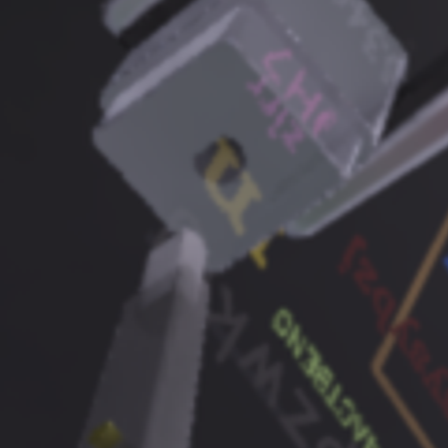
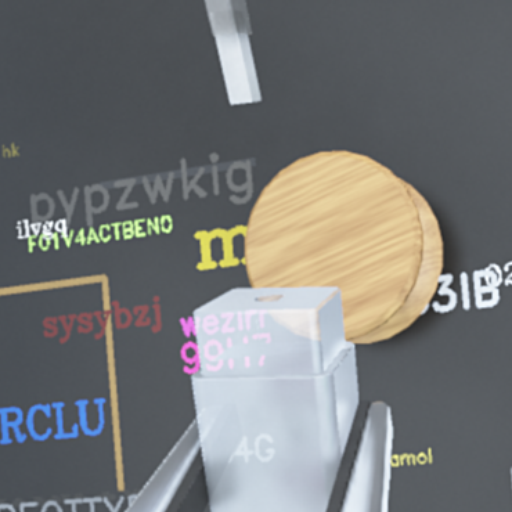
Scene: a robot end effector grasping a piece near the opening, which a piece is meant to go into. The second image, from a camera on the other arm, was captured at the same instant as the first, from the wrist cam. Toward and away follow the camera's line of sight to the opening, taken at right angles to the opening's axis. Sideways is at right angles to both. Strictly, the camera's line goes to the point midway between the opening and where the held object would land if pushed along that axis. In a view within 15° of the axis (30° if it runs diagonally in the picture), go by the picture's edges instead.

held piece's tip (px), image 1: x=178, y=251
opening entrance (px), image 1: x=219, y=159
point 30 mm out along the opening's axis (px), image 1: x=151, y=284
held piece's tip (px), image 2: x=247, y=102
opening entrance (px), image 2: x=271, y=298
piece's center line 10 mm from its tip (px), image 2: x=231, y=28
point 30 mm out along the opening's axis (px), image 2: x=249, y=102
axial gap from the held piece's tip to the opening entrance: 30 mm
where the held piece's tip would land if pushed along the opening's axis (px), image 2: x=270, y=303
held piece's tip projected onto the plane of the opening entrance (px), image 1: x=242, y=129
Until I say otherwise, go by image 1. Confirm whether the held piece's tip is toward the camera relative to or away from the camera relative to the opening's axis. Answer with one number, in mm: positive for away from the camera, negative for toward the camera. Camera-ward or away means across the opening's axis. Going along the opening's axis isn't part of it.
-4
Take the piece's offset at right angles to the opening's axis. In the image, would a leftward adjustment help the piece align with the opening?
Yes
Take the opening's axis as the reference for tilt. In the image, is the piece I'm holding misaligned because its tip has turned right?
No
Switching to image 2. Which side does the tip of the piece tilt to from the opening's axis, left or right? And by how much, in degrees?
right, 6°
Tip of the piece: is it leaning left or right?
Right.
